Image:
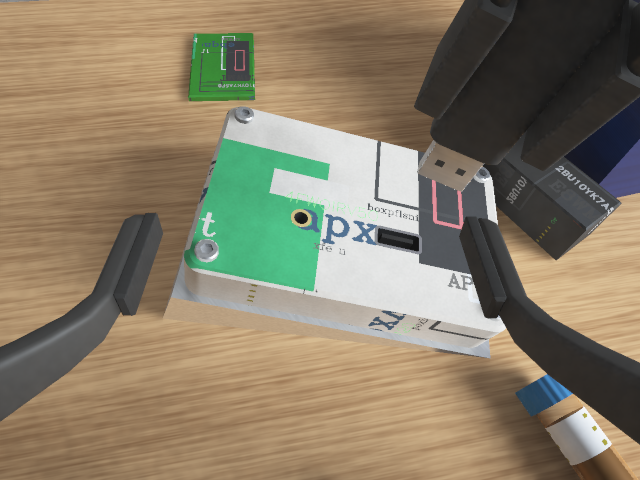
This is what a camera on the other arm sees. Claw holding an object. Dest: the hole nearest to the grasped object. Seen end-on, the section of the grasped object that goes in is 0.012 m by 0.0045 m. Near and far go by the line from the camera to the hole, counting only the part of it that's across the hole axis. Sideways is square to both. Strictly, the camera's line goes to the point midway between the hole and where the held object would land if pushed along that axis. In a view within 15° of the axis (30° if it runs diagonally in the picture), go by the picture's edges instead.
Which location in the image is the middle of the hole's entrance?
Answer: [398, 239]
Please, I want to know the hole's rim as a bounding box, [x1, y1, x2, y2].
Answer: [377, 227, 419, 251]
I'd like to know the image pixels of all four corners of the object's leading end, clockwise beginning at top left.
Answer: [419, 161], [463, 180], [461, 192], [416, 173]
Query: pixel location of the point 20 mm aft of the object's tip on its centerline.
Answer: [483, 115]
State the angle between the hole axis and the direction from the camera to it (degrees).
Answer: 38°
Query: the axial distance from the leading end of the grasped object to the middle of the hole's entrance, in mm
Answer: 25.5 mm
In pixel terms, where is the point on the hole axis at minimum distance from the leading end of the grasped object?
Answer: [437, 187]
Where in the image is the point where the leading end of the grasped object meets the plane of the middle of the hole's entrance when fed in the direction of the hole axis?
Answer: [401, 230]
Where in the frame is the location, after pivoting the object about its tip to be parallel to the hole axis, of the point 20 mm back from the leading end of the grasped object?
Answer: [482, 118]
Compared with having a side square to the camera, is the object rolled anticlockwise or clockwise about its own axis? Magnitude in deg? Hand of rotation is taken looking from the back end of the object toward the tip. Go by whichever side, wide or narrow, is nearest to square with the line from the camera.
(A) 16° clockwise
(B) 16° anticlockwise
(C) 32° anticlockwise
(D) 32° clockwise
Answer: B
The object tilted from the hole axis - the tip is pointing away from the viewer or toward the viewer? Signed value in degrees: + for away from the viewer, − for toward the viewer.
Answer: -3
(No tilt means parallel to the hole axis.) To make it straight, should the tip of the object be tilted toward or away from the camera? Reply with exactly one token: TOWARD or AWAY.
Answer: AWAY
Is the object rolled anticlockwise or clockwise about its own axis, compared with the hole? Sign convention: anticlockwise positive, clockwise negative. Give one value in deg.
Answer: -12
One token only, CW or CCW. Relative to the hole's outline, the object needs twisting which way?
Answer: CCW
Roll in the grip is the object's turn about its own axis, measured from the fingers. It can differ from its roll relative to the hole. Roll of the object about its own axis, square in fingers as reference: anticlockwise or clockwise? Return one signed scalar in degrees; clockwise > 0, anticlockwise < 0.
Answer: -2
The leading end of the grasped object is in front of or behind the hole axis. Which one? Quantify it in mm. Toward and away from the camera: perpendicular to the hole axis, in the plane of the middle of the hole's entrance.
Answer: behind, 3.3 mm
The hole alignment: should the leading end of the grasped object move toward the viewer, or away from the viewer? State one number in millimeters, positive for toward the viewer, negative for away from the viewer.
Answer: 3.3
